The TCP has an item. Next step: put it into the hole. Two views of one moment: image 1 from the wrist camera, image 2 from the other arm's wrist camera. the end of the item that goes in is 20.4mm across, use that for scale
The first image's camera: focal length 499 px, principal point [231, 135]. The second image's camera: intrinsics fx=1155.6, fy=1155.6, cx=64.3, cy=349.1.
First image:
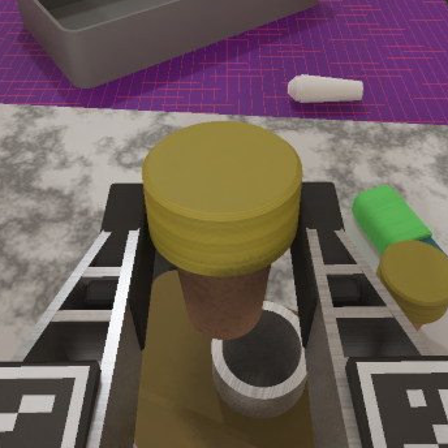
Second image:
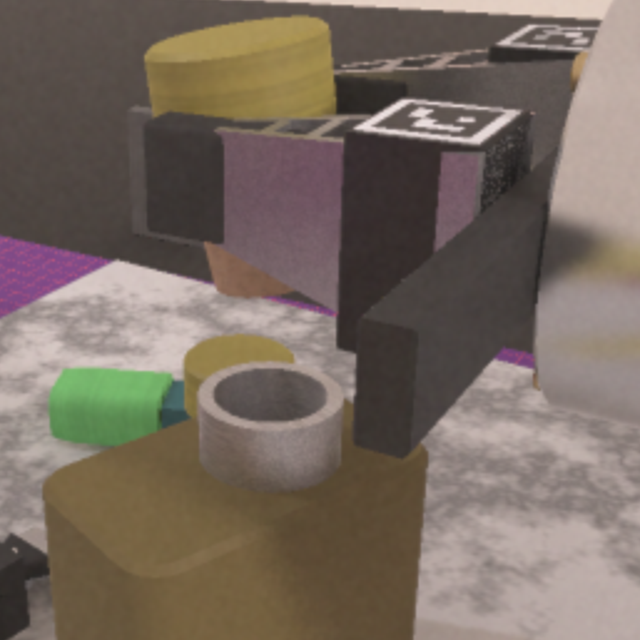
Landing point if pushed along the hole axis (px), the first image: [224, 361]
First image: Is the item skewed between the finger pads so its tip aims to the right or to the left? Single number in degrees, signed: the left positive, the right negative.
-0.5
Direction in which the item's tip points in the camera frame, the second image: [0.18, 0.91, 0.37]
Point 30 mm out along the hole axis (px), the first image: [267, 284]
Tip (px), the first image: [224, 306]
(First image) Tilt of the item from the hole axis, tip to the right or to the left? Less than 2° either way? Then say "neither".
neither
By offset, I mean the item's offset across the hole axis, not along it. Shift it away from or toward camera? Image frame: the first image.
Away
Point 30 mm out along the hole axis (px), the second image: [271, 243]
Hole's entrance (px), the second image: [269, 394]
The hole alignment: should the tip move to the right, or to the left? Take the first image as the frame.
Right
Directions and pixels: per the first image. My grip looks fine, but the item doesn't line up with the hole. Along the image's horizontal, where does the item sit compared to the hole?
To the left of it.
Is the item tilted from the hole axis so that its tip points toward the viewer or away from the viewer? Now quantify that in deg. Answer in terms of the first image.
7.6° toward
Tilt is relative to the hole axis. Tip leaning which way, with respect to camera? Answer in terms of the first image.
Toward the camera.
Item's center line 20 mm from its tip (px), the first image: [223, 243]
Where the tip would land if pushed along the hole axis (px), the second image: [263, 422]
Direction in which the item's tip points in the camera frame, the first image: [0.00, 0.83, 0.56]
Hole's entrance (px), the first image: [261, 346]
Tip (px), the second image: [264, 279]
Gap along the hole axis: 2.76 cm
